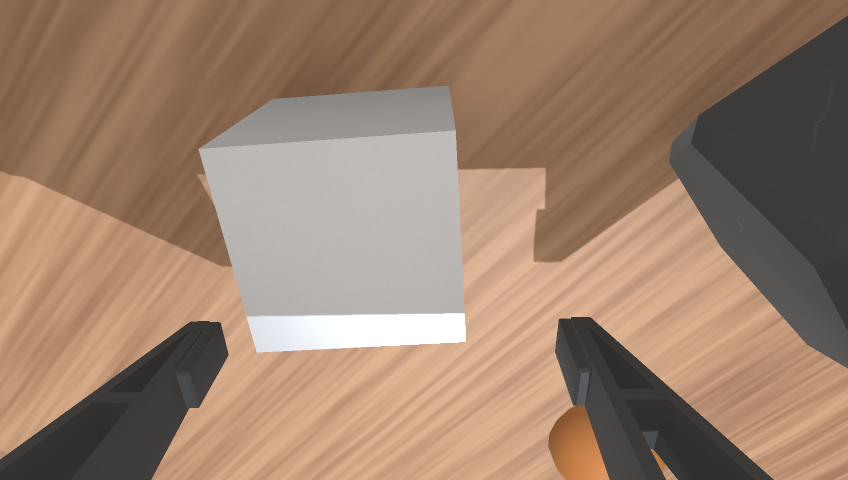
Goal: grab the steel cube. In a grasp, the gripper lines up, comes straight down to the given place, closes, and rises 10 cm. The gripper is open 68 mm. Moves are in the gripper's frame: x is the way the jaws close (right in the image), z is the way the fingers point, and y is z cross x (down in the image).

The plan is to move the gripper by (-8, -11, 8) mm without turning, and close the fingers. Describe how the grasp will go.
It's held firmly, and lifts cleanly.

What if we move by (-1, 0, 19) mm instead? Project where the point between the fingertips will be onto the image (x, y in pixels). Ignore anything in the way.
(390, 286)
